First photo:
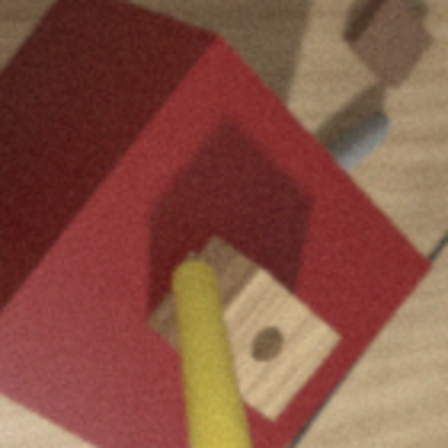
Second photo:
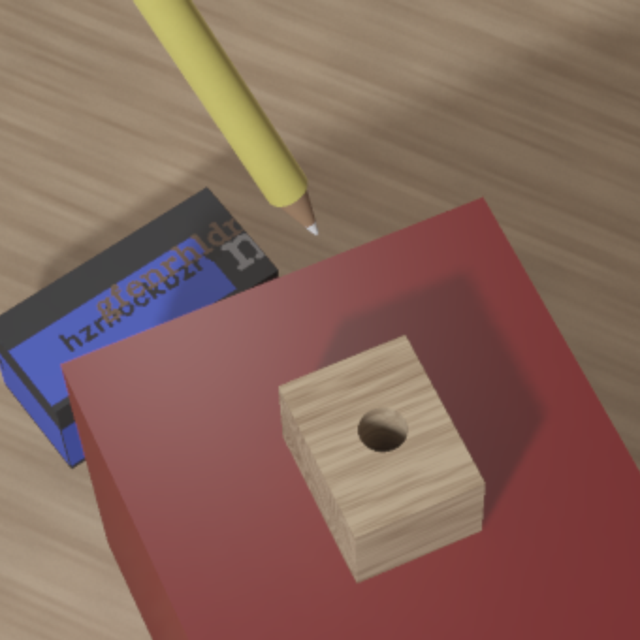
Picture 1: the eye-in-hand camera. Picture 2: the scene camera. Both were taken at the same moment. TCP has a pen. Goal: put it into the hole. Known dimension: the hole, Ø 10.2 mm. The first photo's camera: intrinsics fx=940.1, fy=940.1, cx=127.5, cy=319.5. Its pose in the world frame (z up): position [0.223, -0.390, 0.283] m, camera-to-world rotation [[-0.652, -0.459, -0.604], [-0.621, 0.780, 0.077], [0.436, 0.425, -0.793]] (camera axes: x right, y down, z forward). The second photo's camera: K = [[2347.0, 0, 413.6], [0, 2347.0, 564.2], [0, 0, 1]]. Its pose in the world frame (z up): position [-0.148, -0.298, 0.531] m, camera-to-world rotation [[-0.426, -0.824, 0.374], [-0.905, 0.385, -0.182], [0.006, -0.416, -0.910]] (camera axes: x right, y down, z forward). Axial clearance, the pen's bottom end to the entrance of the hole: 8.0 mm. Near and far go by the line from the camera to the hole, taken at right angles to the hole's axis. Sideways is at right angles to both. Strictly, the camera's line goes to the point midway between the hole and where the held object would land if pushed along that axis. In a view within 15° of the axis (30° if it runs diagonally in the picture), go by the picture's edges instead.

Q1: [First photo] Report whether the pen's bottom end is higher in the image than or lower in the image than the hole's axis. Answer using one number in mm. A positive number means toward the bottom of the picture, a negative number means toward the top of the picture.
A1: -5.5
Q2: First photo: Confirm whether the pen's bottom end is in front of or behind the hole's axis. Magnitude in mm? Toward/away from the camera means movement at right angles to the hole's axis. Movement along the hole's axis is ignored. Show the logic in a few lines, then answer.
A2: The first photo: leading end at (191, 254), hole at (267, 344)
The second photo: leading end at (316, 232), hole at (382, 429)
Let g be the gap along the axis, d the offset away from the first photo's camera, and s the offset downward in the first photo
s ≈ -5.5 mm
In the first photo it looks -25.2 mm out along the axis: 0.7 g + 0.71 d + 0.01 s = -25.2
In the second photo it looks 40.6 mm out along the axis: 0.47 g - 0.8 d - 0.37 s = 40.6
Solving: g = 8.1 mm, d = -43.4 mm
Answer: 43.4 mm in front
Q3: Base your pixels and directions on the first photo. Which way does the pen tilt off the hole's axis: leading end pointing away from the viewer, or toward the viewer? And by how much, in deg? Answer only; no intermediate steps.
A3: 20° away
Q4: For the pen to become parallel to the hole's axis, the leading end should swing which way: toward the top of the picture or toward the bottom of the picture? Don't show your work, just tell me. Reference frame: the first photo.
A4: Down
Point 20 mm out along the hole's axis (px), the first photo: (314, 382)
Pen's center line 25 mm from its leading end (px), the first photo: (198, 304)
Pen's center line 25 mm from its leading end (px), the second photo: (262, 151)
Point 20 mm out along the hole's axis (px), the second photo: (382, 381)
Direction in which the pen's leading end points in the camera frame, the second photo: [0.39, 0.54, 0.75]
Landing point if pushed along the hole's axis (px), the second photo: (317, 253)
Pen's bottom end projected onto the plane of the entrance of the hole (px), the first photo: (173, 241)
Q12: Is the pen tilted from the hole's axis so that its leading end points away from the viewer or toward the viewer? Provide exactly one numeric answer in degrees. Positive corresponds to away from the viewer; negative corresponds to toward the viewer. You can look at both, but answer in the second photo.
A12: -12
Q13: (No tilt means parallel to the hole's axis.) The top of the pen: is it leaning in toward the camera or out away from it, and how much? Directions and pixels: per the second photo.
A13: Out away from the camera, 12 degrees
